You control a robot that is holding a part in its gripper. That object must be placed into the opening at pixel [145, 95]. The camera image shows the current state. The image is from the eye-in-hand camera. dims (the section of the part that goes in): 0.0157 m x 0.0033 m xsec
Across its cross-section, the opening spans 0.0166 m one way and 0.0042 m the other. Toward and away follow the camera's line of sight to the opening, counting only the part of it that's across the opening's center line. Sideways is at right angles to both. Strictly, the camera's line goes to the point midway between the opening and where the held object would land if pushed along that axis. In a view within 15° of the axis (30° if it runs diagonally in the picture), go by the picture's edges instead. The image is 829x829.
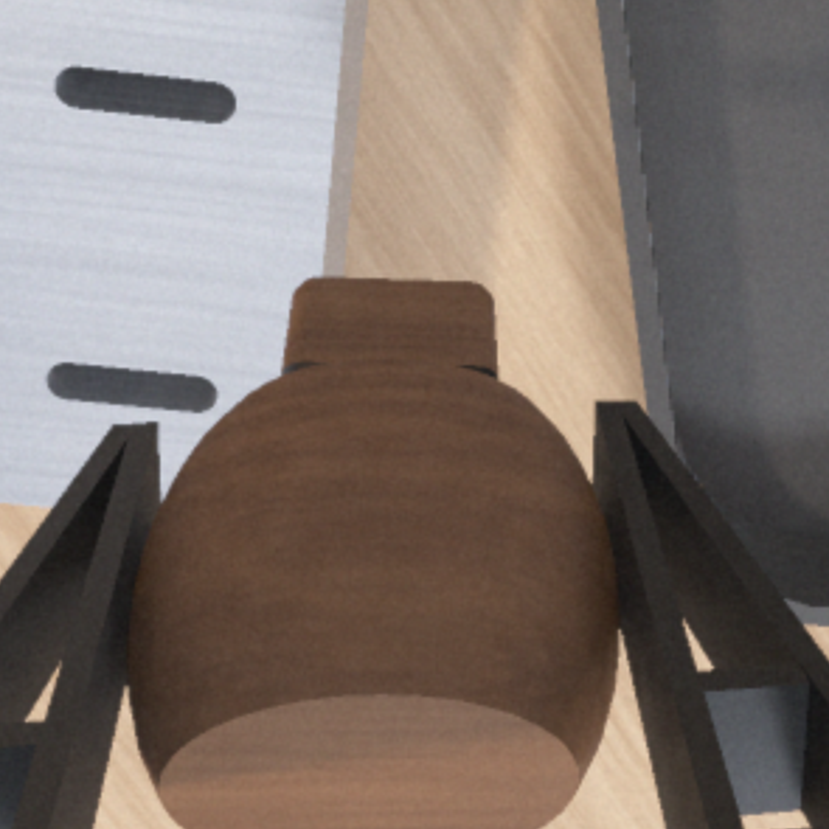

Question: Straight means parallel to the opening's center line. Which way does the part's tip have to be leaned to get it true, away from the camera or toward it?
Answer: Away

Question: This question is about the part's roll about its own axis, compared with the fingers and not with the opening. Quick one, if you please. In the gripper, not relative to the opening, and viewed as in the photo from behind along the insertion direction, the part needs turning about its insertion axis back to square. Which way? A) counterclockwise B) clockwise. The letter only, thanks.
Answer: A

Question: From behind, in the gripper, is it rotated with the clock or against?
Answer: with

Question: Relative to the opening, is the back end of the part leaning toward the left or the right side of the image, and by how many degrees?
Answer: Toward the right side, 7 degrees

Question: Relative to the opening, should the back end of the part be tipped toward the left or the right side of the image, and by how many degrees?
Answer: Toward the left side, 7 degrees

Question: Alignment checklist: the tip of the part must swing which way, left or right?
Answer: right

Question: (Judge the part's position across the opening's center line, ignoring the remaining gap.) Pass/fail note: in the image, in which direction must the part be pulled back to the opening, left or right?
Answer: Left

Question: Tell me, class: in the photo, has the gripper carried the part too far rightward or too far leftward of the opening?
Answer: It has carried it too far rightward.
